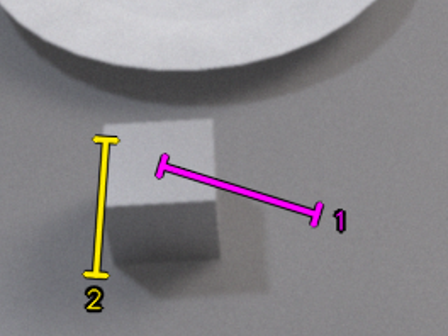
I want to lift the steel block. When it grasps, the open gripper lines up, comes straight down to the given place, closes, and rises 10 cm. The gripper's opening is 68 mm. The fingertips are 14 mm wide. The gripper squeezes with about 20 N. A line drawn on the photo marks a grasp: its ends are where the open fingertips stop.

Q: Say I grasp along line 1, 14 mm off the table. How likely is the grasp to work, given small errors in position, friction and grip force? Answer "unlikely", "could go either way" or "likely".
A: unlikely
